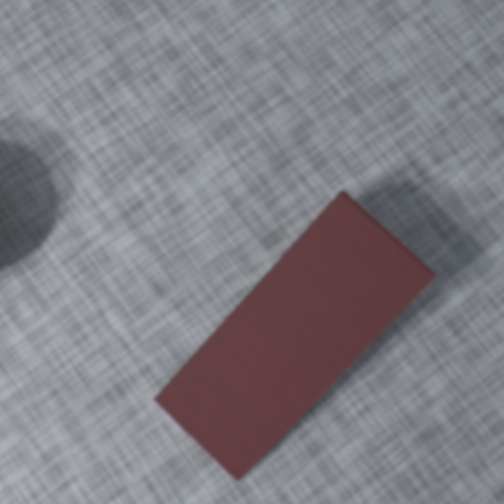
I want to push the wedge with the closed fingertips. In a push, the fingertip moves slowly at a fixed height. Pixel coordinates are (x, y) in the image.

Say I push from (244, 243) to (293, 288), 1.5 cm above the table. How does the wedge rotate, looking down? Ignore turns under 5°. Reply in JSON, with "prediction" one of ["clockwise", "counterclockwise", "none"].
{"prediction": "none"}
